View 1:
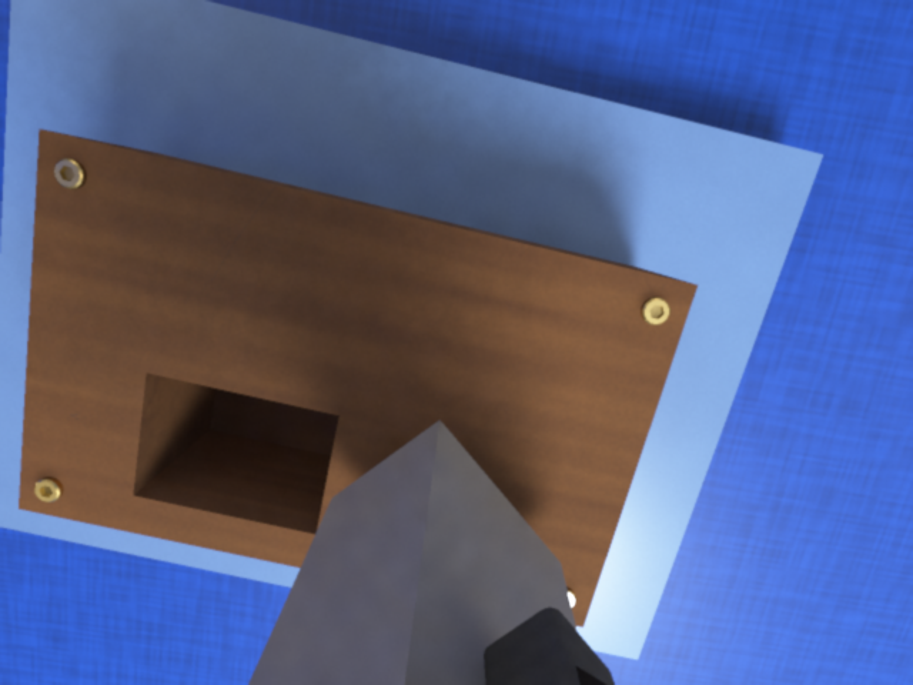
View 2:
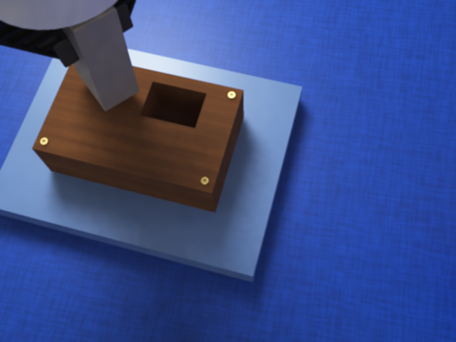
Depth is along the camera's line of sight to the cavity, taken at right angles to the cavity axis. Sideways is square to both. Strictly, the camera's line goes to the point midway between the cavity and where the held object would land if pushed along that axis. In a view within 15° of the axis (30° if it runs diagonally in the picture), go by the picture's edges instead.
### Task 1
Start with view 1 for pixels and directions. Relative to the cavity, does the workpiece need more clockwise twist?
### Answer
No.
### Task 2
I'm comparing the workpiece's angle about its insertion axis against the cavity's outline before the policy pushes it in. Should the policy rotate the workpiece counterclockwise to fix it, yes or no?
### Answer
Yes.
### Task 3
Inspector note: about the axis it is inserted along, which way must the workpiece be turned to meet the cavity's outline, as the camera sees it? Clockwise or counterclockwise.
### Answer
counterclockwise
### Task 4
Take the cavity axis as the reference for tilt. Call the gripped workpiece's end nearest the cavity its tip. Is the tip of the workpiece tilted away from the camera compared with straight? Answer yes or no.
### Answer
no
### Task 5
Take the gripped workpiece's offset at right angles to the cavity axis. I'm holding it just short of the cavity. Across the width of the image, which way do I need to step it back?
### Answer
To the left.
